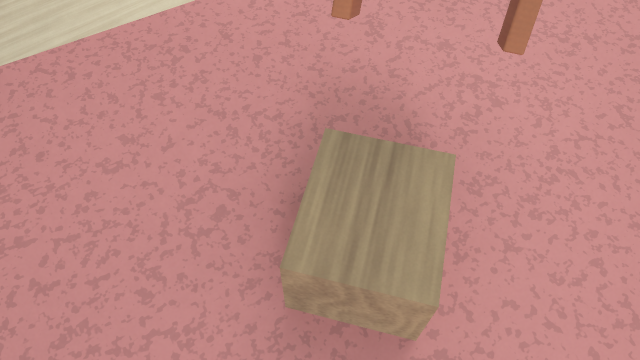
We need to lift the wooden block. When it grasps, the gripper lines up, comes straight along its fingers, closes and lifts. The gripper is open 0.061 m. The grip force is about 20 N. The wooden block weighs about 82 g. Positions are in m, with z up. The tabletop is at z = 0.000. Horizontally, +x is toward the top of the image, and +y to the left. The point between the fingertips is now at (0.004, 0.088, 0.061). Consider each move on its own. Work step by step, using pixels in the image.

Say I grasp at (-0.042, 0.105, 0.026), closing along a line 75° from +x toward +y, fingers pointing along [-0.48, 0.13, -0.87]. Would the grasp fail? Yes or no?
Open fingertips: (315, 154) and (456, 185)
Their height above the table: 0.026 m
Way in: clear.
The fingers overlap it by 0.015 m from their tips.
Width at the pads: 0.053 m
Once gripped, the pads press on it head-on.
Weight: about 82 g
Center of mass: (369, 231)
The pads can hold that.
Answer: No

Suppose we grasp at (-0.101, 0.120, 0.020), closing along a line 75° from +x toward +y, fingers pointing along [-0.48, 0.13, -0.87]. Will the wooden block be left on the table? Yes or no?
Open fingertips: (272, 289) and (435, 333)
Their height above the table: 0.020 m
Way in: clear.
The fingers overlap it by 0.030 m from their tips.
Width at the pads: 0.053 m
Once gripped, the pads press on it head-on.
Weight: about 82 g
Center of mass: (369, 231)
The pads can hold that.
Answer: No

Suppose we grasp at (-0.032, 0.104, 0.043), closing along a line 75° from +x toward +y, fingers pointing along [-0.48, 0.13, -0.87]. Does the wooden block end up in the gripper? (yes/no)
Open fingertips: (316, 109) and (464, 140)
Their height above the table: 0.043 m
Way in: clear.
Between the pads: nothing. They close 0.005 m short of it.
Answer: no

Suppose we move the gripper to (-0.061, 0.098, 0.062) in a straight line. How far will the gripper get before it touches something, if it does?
Path of the gripper's tip: (425, 31) to (422, 151)
Height above the table: 0.061 m to 0.062 m
Nothing is in the way.
Answer: All the way

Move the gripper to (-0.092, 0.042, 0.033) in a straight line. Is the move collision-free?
Path of the gripper's tip: (425, 31) to (573, 273)
Height above the table: 0.061 m to 0.033 m
After 0.070 m, a finger hits the wooden block at (432, 150).
Answer: No.

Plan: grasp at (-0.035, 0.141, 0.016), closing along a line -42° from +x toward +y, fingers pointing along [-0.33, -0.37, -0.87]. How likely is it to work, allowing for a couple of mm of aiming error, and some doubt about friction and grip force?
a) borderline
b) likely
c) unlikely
Open fingertips: (249, 210) and (341, 129)
Their height above the table: 0.016 m
Way in: clear.
The fingers overlap it by 0.004 m from their tips.
They only catch its edge, so the first finger pushes it aside.
Answer: c

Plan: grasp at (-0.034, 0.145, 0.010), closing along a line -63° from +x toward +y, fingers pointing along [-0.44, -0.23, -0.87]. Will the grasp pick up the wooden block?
Open fingertips: (229, 199) and (348, 150)
Their height above the table: 0.010 m
Way in: clear.
The fingers overlap it by 0.009 m from their tips.
They only catch its edge, so the first finger pushes it aside.
Answer: No

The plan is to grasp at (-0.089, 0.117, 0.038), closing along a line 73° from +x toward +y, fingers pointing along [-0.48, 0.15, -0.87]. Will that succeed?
Open fingertips: (279, 235) and (450, 284)
Their height above the table: 0.038 m
Way in: clear.
The fingers overlap it by 0.008 m from their tips.
Width at the pads: 0.053 m
Once gripped, the pads press on it head-on.
Weight: about 82 g
Center of mass: (369, 231)
The pads can hold that.
Answer: Yes
